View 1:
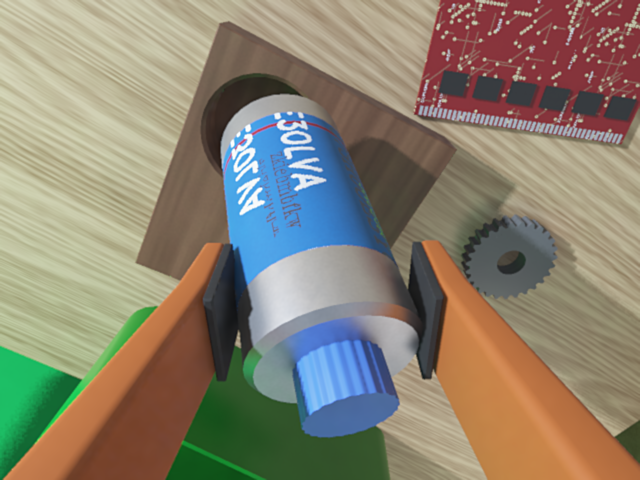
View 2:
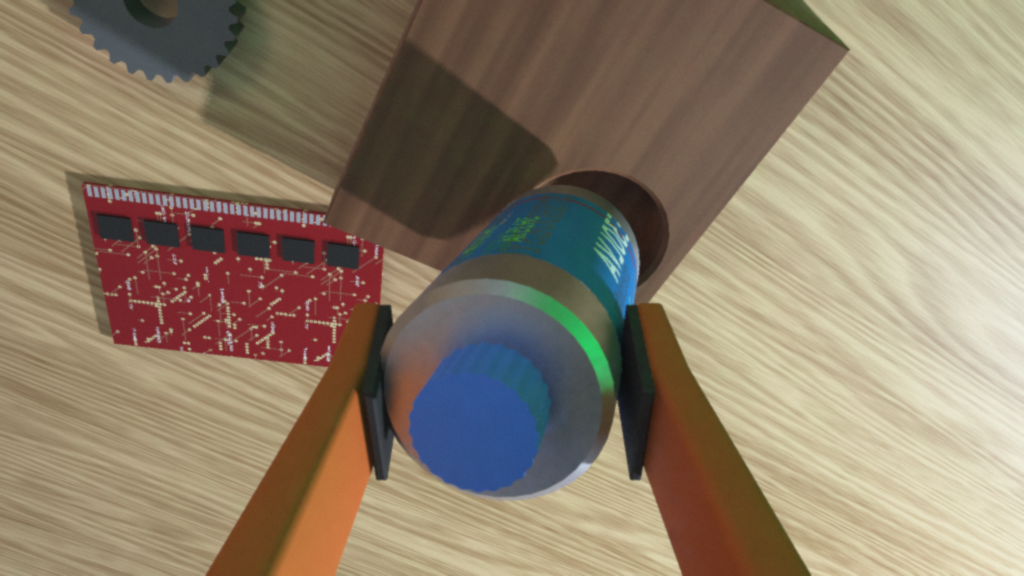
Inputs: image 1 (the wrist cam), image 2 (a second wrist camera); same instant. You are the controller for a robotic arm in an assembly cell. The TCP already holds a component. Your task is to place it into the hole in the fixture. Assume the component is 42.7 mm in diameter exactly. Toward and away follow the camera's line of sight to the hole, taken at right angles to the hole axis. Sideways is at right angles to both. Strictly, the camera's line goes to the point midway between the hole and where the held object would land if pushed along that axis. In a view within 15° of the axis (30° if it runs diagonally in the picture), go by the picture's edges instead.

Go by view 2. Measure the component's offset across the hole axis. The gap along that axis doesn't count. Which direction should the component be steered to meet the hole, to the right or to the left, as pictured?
It should be steered to the right.

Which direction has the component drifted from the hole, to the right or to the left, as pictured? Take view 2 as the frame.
It has drifted to the left.

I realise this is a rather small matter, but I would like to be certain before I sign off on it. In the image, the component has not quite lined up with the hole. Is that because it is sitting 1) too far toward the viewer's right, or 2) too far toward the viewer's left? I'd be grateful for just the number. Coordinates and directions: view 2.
2

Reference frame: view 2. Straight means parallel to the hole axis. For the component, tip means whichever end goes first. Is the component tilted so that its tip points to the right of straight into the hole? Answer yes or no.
yes

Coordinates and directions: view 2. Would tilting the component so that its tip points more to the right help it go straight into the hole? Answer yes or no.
no

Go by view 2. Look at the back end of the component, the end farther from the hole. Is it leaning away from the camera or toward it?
Toward it

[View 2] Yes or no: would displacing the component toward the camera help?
No
